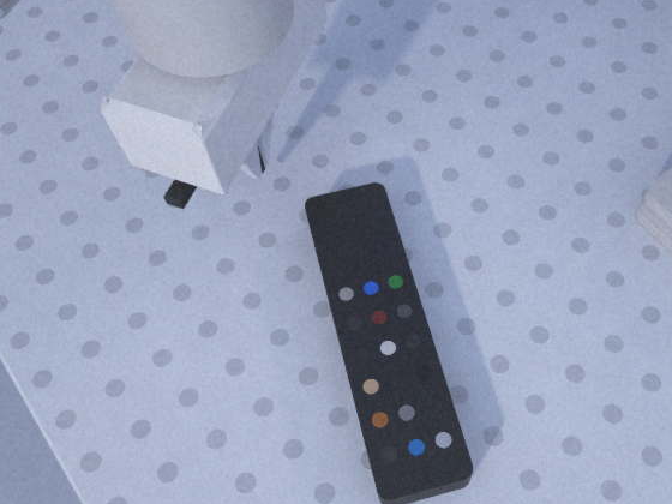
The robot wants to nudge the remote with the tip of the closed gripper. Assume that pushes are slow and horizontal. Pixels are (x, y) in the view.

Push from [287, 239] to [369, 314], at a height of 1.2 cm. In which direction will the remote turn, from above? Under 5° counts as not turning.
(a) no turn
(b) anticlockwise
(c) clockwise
c
